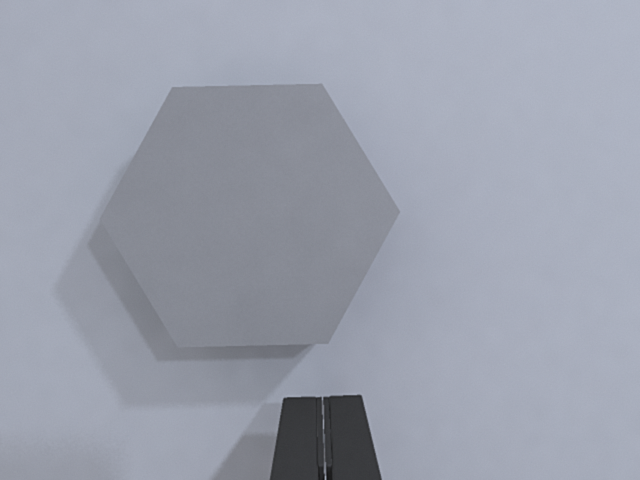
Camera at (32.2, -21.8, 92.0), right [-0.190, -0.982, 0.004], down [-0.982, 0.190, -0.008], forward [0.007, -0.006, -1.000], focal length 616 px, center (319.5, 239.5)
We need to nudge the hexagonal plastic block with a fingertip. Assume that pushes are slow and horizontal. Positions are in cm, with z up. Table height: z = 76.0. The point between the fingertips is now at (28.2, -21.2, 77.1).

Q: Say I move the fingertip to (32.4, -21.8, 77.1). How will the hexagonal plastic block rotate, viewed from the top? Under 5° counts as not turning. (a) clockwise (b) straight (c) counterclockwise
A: c
